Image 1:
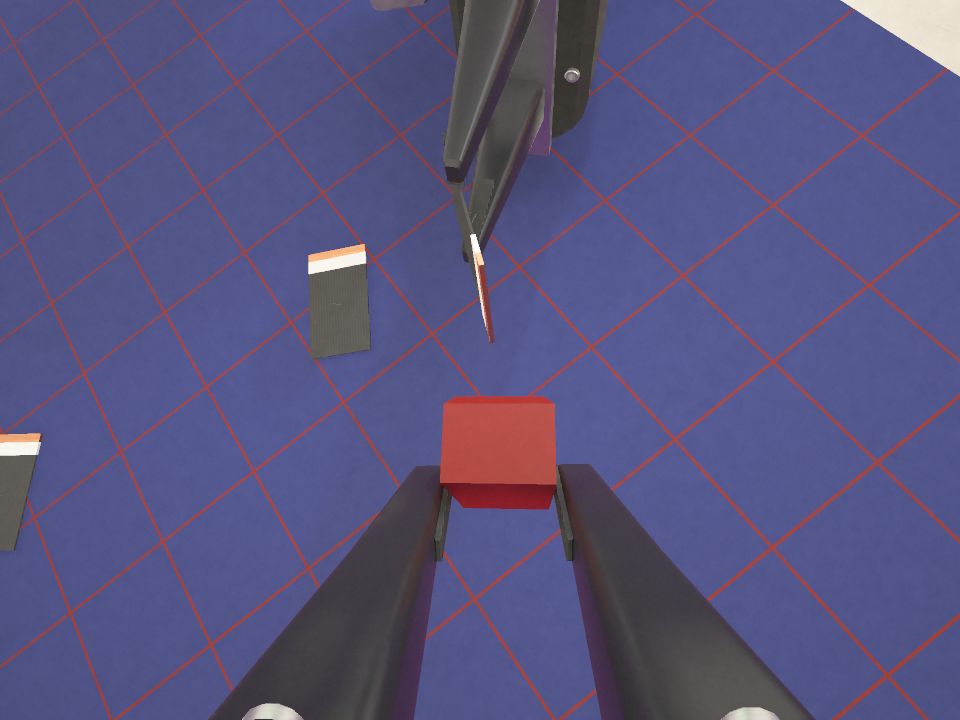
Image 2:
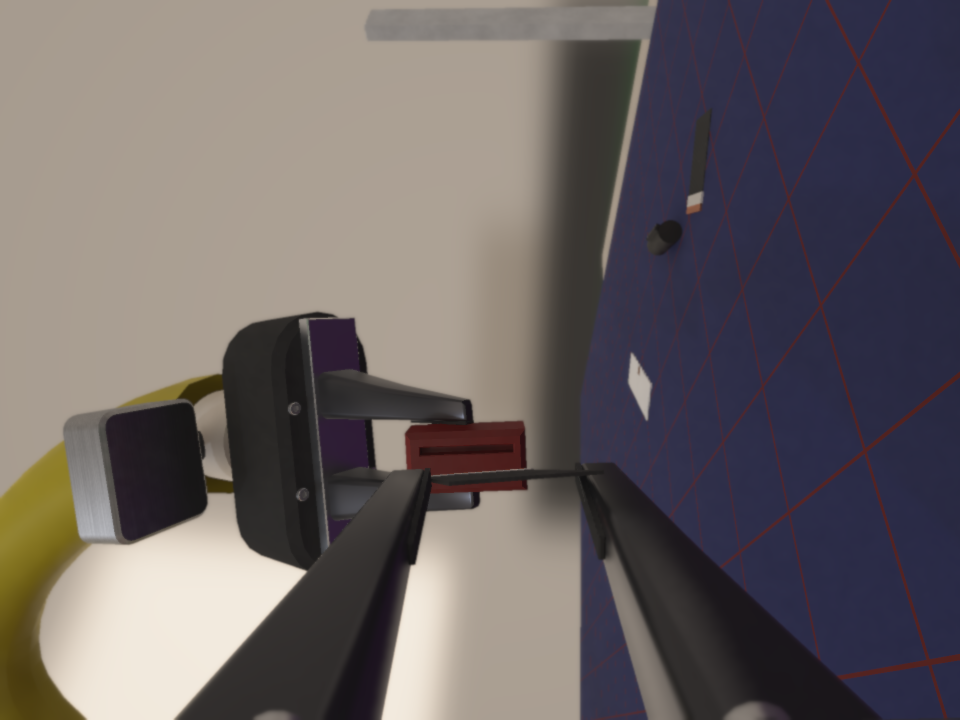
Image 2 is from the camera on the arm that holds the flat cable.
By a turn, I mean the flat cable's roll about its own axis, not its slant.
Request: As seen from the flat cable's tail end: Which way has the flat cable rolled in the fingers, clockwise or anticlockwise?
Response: anticlockwise
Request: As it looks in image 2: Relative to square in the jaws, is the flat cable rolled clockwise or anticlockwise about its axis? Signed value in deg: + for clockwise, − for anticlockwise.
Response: -2
